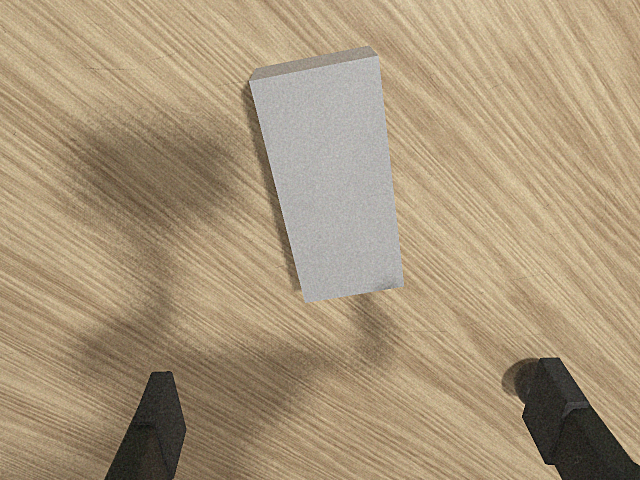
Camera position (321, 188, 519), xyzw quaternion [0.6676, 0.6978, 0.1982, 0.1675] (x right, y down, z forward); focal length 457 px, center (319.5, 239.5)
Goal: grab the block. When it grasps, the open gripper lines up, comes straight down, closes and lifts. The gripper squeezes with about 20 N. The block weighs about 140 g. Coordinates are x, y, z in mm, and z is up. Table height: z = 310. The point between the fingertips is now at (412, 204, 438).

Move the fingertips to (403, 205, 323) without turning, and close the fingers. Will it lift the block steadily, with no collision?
Yes

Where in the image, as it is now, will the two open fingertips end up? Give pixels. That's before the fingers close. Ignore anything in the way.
(238, 186) and (430, 180)

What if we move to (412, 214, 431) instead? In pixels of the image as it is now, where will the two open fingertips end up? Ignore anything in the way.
(225, 379) and (554, 367)

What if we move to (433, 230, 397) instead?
(288, 348) and (534, 339)

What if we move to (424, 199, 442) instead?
(162, 442) and (505, 429)
